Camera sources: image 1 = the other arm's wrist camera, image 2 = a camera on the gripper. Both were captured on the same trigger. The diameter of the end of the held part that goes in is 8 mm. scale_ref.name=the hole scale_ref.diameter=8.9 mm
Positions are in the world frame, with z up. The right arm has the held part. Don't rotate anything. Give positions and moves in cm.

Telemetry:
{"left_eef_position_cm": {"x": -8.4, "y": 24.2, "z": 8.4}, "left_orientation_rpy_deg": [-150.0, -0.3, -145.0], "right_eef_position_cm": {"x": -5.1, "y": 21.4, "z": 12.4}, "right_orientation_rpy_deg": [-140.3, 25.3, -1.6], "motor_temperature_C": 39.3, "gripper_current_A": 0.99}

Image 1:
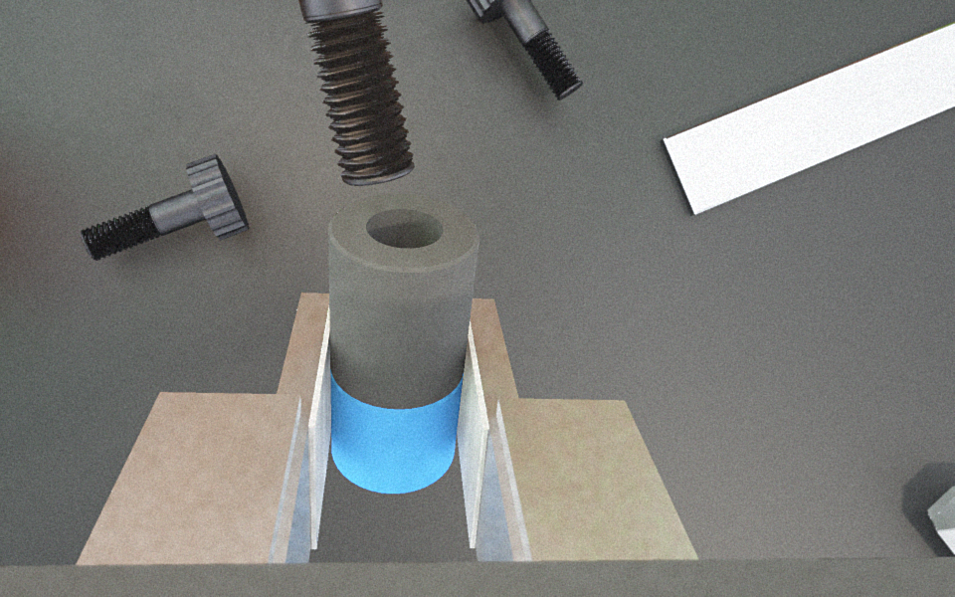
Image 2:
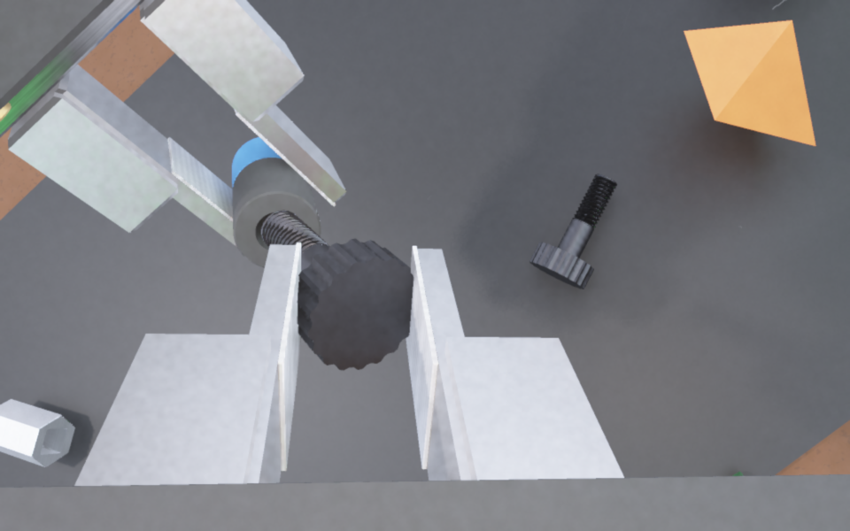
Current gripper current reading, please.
0.99 A

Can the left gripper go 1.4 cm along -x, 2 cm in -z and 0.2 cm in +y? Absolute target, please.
{"x": -9.8, "y": 24.4, "z": 6.4}
